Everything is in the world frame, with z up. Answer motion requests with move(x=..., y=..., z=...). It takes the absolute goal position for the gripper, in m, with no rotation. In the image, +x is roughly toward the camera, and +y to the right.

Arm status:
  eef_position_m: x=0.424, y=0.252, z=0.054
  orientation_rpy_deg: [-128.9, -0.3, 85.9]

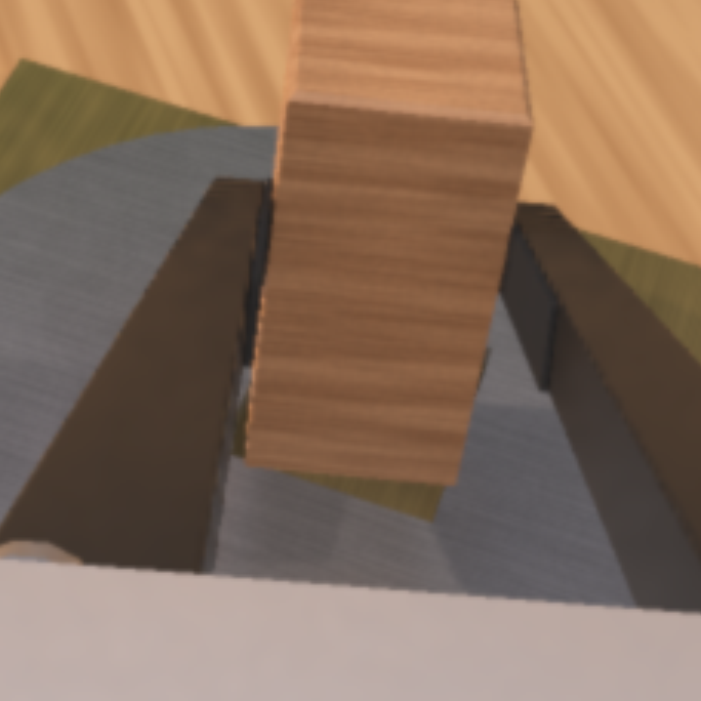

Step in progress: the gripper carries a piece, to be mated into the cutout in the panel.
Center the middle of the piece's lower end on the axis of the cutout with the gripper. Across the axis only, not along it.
move(x=0.417, y=0.254, z=0.054)
